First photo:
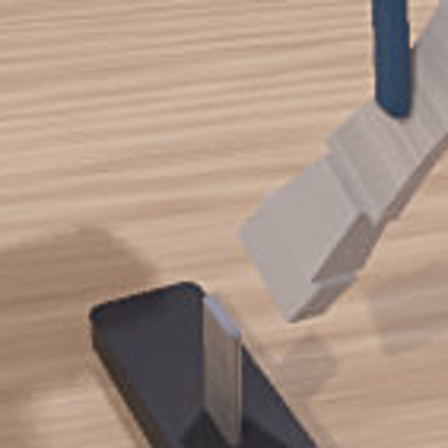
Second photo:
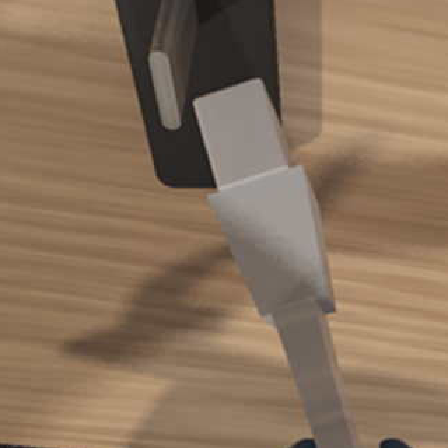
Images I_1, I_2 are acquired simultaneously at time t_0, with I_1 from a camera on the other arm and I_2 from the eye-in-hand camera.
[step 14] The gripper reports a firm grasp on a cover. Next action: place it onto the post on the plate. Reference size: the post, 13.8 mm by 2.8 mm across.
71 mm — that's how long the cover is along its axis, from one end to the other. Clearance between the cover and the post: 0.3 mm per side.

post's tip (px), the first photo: (222, 316)
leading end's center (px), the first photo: (280, 274)
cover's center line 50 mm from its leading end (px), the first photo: (423, 106)
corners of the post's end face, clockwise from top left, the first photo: (201, 298), (214, 294), (244, 334), (230, 338)
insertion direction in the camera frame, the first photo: [-0.03, 0.79, 0.61]
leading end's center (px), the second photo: (242, 119)
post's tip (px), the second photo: (165, 92)
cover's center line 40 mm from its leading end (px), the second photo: (321, 383)
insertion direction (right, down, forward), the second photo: [0.00, -0.81, 0.59]
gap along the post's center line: 6.1 mm
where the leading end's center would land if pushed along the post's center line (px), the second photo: (245, 92)
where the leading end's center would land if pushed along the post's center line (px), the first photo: (279, 300)

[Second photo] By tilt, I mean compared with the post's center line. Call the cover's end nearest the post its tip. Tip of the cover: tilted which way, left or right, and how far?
23° to the left

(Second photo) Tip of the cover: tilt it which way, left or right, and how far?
23° to the right

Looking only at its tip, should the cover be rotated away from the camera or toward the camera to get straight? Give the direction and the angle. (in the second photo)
Away from the camera, 22°

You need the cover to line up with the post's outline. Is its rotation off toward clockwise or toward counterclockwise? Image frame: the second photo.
It's off toward counterclockwise.

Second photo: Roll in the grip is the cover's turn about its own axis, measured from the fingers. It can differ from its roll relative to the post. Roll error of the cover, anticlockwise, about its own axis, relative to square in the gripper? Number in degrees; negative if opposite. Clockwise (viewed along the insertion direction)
6

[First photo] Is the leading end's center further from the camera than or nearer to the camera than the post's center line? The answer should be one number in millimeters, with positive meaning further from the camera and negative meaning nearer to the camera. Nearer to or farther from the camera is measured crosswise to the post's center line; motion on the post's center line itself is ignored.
5.0

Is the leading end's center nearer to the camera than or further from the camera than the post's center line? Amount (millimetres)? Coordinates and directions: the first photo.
further, 5.0 mm
